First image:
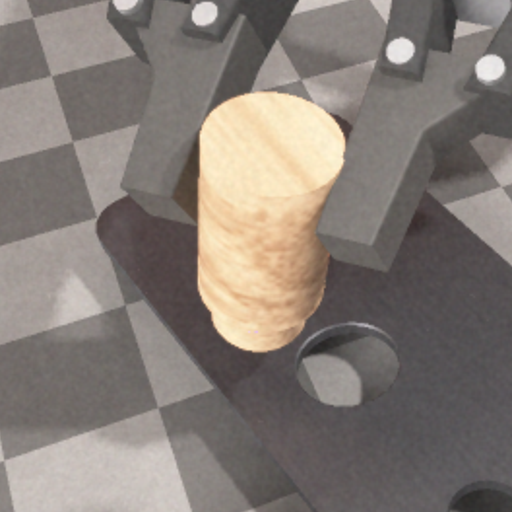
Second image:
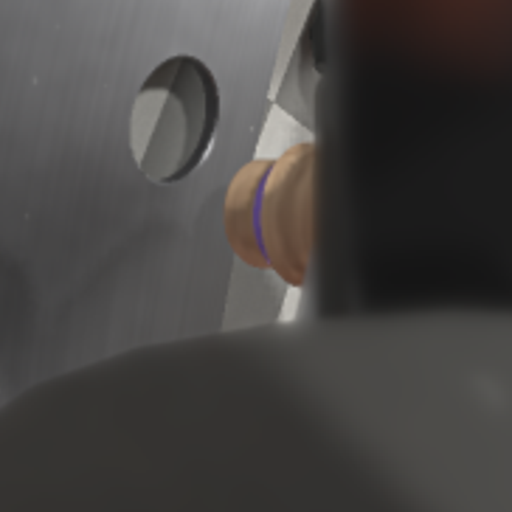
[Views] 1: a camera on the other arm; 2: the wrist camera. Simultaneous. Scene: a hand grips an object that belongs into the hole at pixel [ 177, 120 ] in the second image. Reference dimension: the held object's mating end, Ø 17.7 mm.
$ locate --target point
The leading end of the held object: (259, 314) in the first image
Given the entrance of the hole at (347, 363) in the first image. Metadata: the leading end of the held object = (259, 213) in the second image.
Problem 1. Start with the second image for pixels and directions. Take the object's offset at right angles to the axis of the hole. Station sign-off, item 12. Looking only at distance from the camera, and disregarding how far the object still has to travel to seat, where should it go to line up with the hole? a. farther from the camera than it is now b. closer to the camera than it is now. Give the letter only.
b
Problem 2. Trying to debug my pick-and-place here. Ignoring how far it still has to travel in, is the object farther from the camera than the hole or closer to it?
Farther
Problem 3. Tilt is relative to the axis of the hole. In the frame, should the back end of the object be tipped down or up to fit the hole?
down
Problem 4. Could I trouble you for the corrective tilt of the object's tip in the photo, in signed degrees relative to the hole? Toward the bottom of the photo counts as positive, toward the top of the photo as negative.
-10°
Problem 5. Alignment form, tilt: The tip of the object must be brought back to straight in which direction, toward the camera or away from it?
The tip must be brought back 7° toward the camera.
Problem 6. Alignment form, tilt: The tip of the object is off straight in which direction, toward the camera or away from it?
The tip is off straight by 7° away from the camera.
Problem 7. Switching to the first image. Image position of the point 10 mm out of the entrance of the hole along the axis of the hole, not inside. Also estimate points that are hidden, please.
(343, 329)
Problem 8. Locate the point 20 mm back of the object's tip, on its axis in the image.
(264, 247)
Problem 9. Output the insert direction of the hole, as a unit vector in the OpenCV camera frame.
[0.01, 0.68, 0.73]
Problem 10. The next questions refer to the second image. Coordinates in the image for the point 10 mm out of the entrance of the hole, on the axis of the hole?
(224, 131)
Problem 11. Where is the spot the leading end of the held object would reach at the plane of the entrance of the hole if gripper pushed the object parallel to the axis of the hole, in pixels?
(205, 197)
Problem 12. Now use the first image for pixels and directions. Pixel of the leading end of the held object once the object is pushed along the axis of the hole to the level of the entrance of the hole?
(267, 353)
